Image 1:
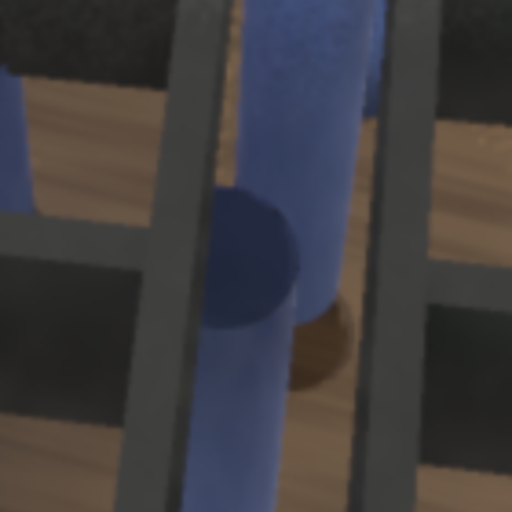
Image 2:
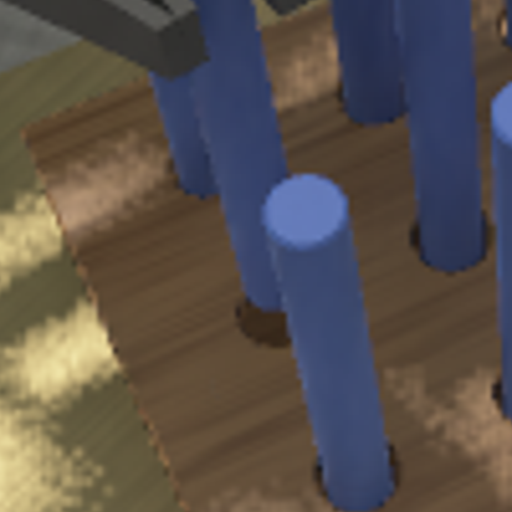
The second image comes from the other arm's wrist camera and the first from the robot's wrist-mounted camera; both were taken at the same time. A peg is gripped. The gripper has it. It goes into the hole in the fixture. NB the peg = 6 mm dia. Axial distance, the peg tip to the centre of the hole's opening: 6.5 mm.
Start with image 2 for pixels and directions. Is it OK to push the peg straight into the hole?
Yes. It's lined up and straight, so push it straight in.

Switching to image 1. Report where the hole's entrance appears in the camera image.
(284, 329)

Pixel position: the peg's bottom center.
(284, 276)

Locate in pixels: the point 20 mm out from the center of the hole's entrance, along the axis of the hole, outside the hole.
(298, 178)

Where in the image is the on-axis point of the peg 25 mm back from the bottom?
(304, 63)

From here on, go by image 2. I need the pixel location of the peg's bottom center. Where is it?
(276, 282)

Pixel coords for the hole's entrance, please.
(279, 311)

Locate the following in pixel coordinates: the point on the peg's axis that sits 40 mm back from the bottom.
(222, 47)

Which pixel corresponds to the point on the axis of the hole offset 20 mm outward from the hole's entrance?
(254, 209)

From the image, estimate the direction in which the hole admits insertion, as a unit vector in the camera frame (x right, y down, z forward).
[0.03, 0.52, 0.86]

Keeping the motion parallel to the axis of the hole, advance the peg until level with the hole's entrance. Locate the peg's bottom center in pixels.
(284, 313)

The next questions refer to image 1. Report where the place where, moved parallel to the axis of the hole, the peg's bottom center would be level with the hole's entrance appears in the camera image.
(280, 321)
